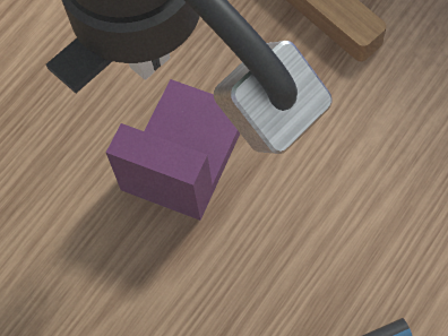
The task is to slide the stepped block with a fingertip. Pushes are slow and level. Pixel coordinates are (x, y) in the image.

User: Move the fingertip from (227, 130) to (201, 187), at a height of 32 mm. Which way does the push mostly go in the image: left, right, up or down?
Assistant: down

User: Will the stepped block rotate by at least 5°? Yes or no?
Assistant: Yes
